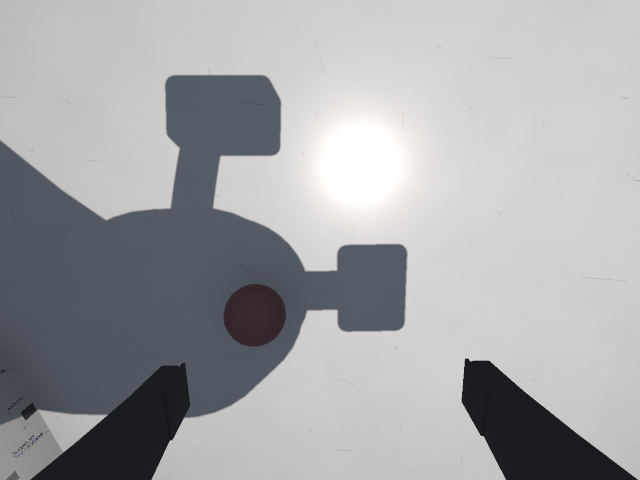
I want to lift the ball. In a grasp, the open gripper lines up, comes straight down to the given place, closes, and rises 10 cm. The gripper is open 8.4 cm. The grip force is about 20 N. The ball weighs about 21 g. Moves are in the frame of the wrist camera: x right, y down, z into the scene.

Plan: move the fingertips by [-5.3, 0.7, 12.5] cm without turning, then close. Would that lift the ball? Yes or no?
Yes

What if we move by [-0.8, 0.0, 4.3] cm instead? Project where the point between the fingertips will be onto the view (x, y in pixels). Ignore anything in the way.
[304, 342]

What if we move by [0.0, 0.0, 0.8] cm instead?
[324, 372]
